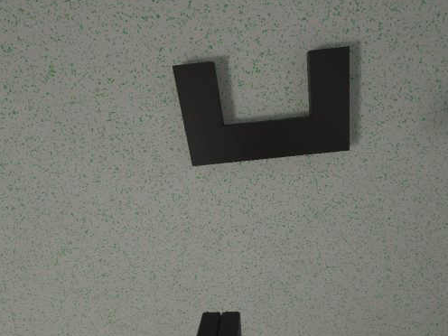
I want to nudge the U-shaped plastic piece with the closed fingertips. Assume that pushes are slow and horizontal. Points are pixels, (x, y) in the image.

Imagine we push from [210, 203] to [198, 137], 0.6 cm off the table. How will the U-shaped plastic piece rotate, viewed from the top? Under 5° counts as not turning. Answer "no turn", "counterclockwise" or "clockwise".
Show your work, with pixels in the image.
In the image, it goes mostly up.
The center of mass is at [266, 119].
The push's line passes left of the center of mass.
Pushing up, left of the center of mass, turns it clockwise.
Answer: clockwise
